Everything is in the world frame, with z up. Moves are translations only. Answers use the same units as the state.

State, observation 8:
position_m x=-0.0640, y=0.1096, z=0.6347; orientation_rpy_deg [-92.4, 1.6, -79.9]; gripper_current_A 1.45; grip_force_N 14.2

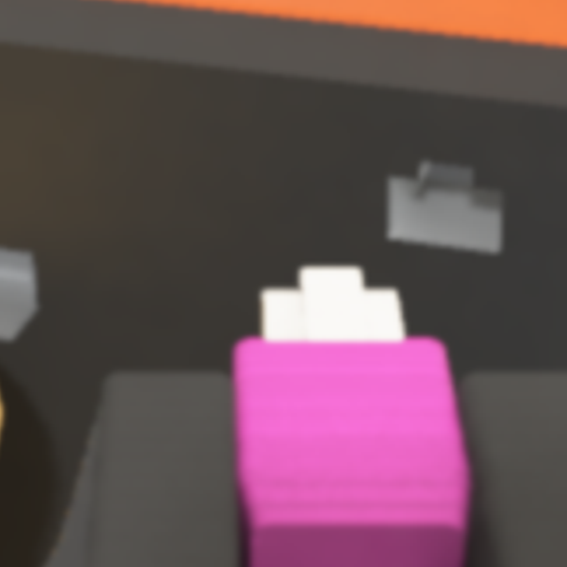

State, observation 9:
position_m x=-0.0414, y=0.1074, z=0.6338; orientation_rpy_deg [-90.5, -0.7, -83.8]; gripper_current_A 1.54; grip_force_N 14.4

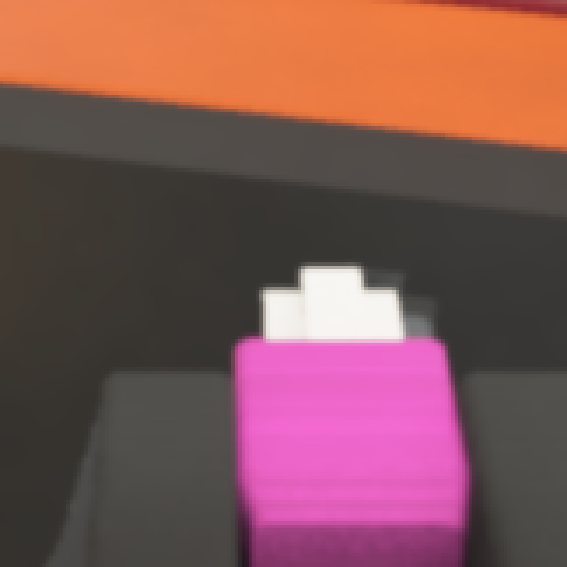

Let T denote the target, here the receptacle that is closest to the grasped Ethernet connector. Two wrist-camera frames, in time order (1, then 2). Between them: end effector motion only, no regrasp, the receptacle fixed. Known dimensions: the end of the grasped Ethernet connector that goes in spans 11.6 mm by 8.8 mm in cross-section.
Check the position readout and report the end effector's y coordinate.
0.1074 m
